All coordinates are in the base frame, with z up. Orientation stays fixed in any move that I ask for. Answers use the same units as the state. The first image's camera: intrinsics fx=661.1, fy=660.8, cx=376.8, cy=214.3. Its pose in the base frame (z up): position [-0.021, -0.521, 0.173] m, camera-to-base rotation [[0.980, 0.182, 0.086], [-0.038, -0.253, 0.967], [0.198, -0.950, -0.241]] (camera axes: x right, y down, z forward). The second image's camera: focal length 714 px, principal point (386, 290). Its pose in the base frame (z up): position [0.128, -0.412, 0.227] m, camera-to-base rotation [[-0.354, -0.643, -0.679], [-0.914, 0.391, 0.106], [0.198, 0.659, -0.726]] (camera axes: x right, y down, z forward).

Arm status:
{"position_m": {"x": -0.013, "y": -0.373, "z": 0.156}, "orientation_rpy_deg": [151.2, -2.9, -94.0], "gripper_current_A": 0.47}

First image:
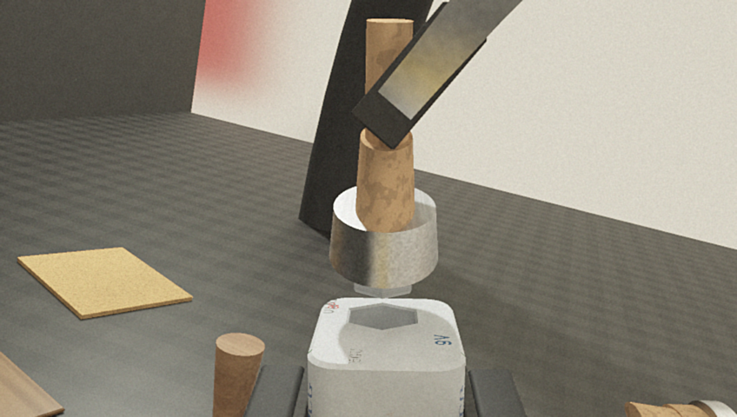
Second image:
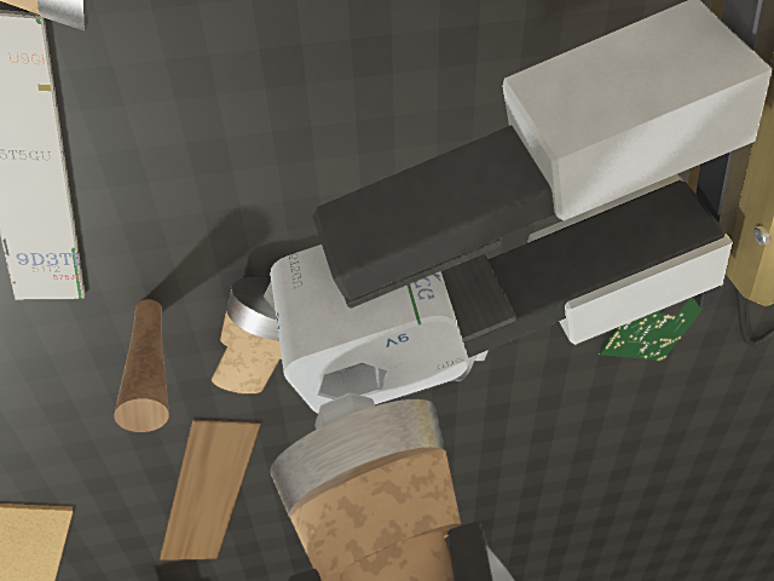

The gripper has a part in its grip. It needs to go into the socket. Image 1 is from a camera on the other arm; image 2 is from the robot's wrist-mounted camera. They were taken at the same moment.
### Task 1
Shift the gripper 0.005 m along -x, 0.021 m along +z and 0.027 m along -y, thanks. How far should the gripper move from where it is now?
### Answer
{"x": -0.005, "y": -0.027, "z": 0.021}
